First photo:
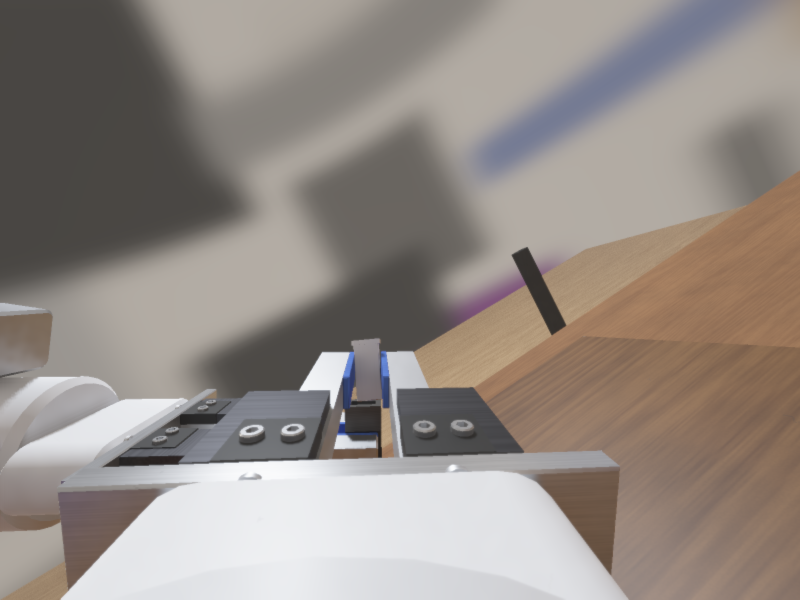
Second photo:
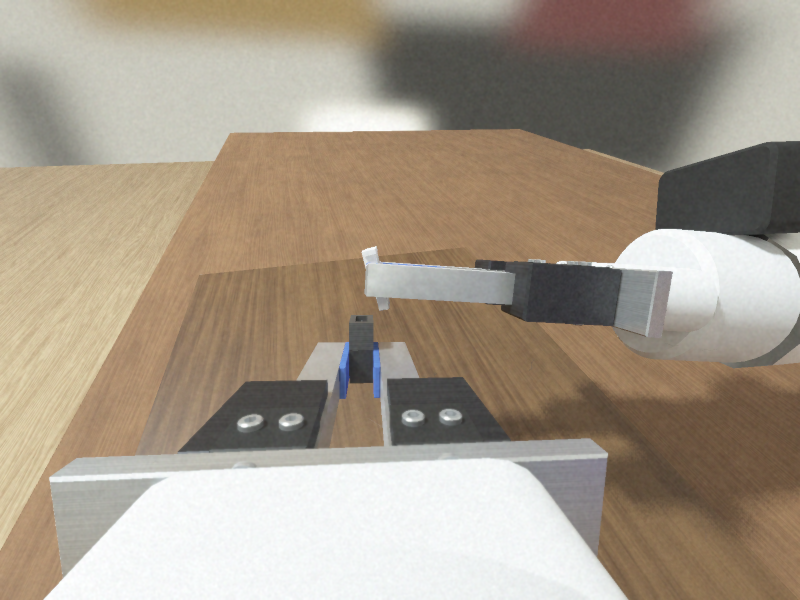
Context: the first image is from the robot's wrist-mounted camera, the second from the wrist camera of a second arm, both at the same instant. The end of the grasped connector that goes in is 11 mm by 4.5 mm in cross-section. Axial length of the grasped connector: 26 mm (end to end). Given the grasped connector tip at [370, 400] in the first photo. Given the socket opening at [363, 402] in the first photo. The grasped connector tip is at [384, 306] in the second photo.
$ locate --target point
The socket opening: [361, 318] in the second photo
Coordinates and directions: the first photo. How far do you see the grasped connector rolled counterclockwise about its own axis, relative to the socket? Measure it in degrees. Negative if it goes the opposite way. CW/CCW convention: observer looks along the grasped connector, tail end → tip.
-5

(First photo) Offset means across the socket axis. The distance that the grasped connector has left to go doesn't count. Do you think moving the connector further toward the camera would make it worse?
Yes

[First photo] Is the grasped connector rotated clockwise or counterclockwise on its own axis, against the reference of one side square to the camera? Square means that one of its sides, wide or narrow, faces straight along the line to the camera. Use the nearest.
clockwise

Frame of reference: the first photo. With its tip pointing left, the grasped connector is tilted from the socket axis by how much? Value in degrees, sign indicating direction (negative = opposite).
-3

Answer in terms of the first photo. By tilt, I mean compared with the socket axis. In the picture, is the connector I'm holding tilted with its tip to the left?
No

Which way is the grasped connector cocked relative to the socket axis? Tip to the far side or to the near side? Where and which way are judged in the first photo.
near side

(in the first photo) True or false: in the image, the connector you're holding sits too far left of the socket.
False

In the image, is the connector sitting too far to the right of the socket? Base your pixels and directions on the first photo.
Yes
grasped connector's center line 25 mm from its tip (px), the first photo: [366, 342]
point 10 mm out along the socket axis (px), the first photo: [362, 381]
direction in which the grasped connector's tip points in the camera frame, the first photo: [0.09, 0.98, -0.20]
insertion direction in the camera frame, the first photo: [0.01, 1.00, 0.05]
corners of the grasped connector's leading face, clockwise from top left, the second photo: [380, 304], [390, 302], [389, 308], [379, 311]
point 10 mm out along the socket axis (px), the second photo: [361, 295]
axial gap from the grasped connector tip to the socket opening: 5 mm
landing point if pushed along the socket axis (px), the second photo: [384, 317]
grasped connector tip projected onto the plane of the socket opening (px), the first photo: [370, 410]
